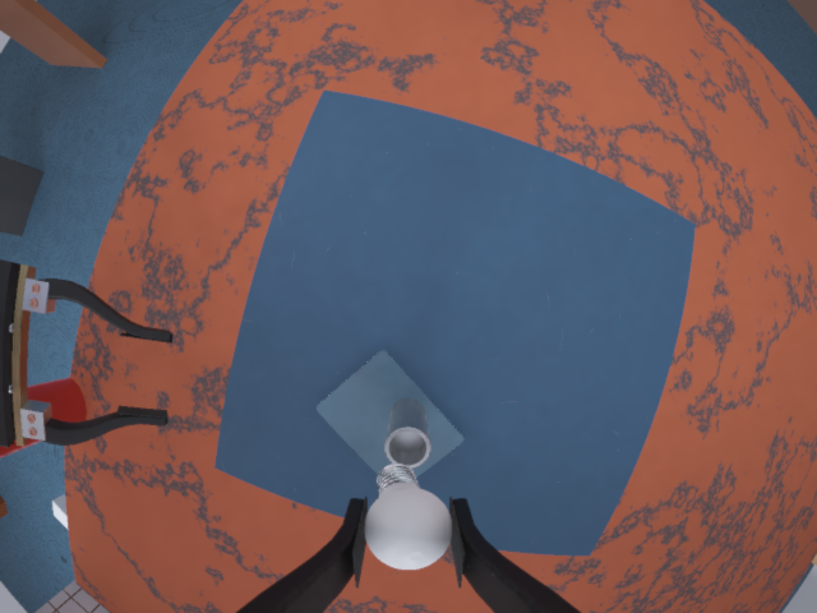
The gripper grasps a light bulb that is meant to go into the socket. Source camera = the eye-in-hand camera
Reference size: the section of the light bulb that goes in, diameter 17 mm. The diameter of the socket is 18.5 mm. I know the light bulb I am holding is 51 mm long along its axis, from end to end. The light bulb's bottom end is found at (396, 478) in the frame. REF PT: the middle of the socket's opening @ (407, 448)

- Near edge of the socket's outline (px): (408, 431)
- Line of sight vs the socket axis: 23°
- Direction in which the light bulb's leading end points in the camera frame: [-0.15, -0.05, 0.99]
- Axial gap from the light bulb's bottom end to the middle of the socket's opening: 22.3 mm
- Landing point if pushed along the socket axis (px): (397, 458)
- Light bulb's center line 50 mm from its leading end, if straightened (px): (390, 549)
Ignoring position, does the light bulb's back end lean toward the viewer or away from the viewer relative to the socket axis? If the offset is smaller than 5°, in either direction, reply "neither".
neither
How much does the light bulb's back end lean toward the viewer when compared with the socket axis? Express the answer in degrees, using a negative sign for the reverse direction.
-3
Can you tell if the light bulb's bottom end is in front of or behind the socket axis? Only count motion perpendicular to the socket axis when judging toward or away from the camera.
Behind
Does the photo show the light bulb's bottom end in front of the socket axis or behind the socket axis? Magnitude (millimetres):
Behind, 5.3 mm
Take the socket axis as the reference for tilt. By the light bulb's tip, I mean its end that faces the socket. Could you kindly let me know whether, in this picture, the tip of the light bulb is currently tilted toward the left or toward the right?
The tip is tilted toward the left.
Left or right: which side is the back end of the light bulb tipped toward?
Right
